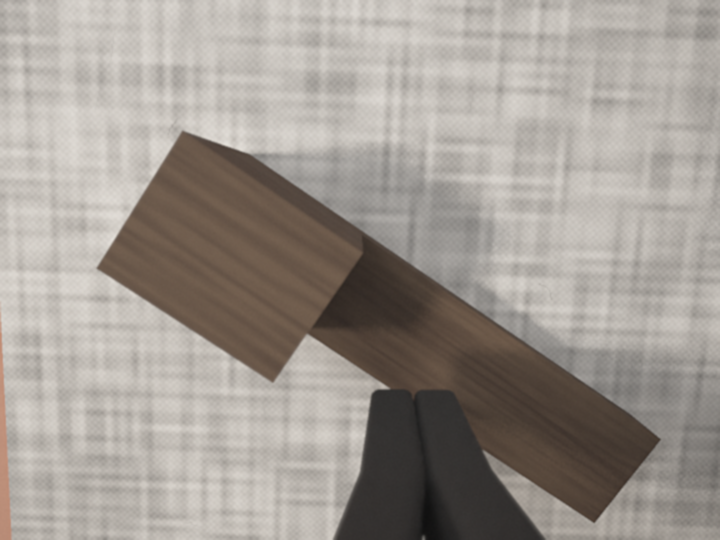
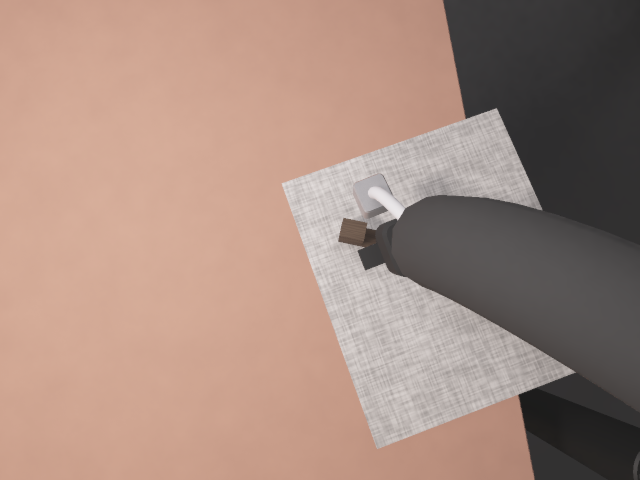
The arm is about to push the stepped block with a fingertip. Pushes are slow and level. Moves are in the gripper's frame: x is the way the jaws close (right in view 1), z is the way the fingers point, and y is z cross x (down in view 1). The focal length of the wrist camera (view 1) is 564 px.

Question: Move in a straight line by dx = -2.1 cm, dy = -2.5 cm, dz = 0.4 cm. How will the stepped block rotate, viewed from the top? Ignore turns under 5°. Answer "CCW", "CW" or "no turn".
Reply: no turn

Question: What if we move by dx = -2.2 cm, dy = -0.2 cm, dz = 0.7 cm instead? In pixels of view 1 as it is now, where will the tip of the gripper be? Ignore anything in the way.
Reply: (297, 395)

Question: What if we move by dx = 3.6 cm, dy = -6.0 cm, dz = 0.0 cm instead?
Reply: (659, 81)

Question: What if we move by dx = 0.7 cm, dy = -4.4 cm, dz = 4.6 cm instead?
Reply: (429, 159)

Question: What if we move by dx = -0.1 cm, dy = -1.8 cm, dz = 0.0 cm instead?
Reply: (412, 333)

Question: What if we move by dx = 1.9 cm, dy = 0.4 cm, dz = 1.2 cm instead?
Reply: (498, 413)

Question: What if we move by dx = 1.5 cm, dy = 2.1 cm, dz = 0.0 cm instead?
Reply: (483, 523)
